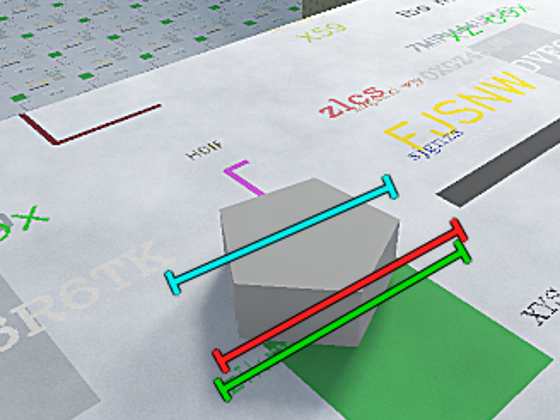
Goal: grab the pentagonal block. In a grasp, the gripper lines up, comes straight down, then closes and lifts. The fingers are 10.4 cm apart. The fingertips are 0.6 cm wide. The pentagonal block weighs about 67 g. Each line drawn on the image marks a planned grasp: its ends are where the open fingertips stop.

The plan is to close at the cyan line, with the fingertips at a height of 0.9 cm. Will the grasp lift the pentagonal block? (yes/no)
yes
